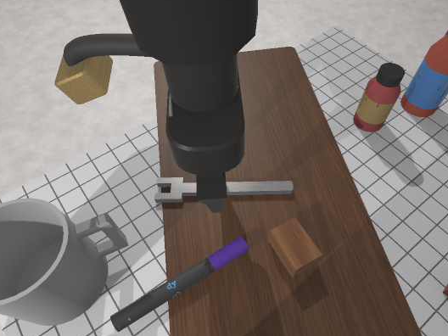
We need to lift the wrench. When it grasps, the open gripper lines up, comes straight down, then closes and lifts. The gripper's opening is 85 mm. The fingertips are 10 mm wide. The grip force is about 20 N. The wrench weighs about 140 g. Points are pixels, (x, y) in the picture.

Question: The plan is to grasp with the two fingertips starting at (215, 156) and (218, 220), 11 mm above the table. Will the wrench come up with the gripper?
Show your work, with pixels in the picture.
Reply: Way in: clear.
Between the pads: nothing. They close 3 mm short of it.
Answer: No.
